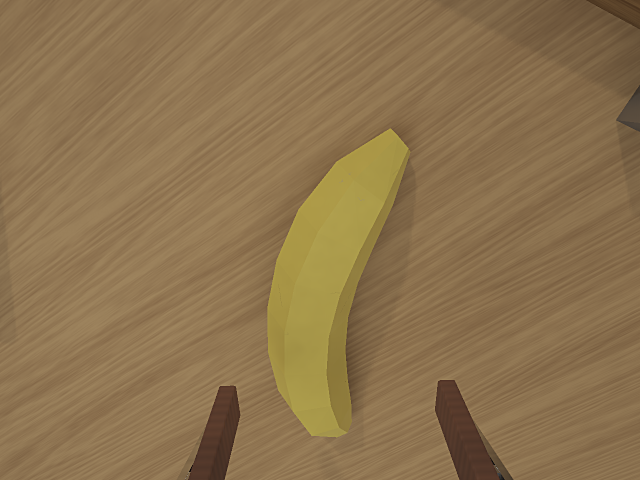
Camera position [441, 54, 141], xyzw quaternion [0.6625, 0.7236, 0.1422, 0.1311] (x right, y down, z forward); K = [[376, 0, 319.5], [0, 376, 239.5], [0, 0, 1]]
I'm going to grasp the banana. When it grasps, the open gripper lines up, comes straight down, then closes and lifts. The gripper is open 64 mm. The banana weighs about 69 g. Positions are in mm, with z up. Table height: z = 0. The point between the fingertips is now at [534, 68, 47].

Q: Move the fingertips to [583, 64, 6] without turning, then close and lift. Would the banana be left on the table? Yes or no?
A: No

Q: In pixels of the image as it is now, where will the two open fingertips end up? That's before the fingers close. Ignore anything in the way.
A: [248, 411] and [382, 407]

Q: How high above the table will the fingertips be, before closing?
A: 6 mm

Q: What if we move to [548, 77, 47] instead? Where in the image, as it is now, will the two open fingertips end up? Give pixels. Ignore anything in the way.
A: [265, 433] and [453, 428]

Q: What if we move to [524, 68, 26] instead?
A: [250, 334] and [425, 329]

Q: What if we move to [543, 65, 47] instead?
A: [230, 420] and [422, 415]

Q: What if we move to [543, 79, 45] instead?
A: [273, 417] and [461, 412]
